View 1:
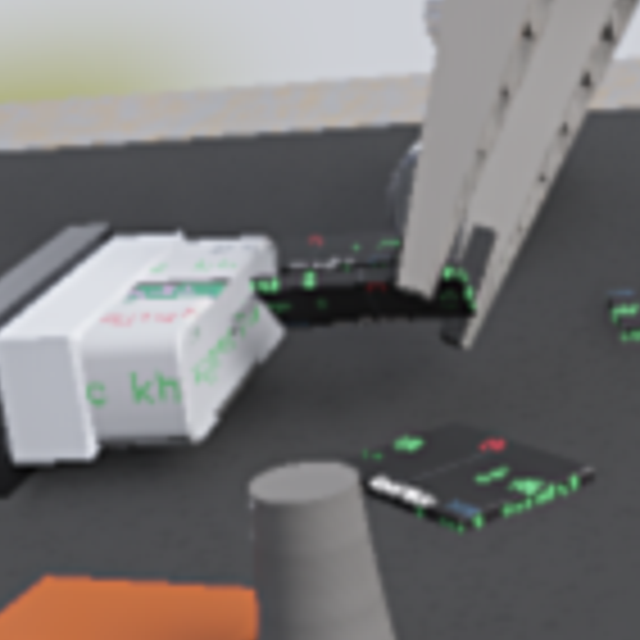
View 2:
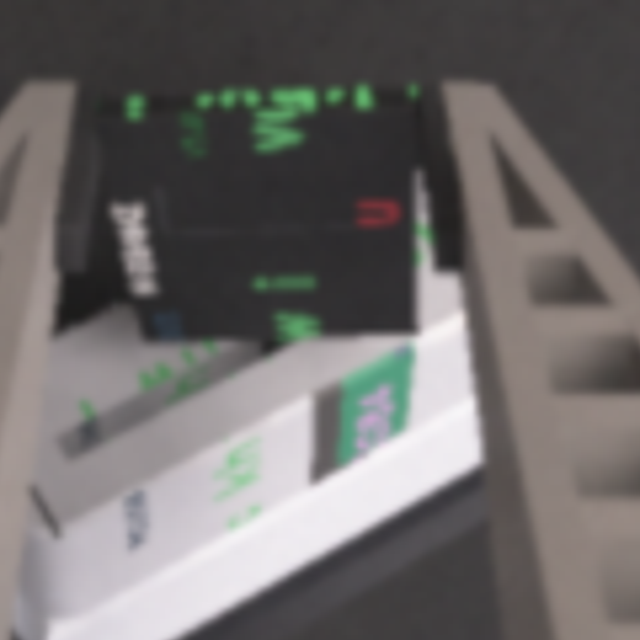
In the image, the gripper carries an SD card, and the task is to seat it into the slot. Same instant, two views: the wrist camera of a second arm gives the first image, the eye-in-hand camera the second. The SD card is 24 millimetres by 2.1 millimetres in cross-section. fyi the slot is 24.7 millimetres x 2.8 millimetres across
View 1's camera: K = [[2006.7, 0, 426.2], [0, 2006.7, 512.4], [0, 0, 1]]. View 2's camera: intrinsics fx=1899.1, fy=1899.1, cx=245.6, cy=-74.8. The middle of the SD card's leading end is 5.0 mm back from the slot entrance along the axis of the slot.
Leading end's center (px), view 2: (280,330)

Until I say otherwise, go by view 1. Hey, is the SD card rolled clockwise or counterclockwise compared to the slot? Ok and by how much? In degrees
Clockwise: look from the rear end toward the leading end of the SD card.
Clockwise, 32°
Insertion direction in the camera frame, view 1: [-0.98, 0.03, 0.20]
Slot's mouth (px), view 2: (186,384)
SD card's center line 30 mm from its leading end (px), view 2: (257,118)
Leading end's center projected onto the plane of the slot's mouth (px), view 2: (280,362)
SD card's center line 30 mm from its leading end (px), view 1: (456,291)
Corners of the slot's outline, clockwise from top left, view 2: (53,437), (296,311), (313,334), (68,461)
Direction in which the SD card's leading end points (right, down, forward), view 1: [-0.99, 0.05, 0.12]
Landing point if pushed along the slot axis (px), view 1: (236,305)

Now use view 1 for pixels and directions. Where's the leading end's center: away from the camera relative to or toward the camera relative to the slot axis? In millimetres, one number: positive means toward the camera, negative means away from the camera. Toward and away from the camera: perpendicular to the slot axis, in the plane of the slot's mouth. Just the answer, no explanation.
+9
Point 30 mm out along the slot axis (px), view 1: (433,295)
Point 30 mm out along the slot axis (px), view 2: (177,170)
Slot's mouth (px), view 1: (251,305)

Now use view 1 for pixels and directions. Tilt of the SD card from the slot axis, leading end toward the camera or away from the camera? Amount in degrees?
Toward, 5°

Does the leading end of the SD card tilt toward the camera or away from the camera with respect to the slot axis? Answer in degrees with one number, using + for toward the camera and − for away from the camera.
+5
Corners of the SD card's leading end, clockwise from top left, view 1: (249,276), (281,317), (281,329), (250,289)
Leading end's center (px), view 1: (266,304)
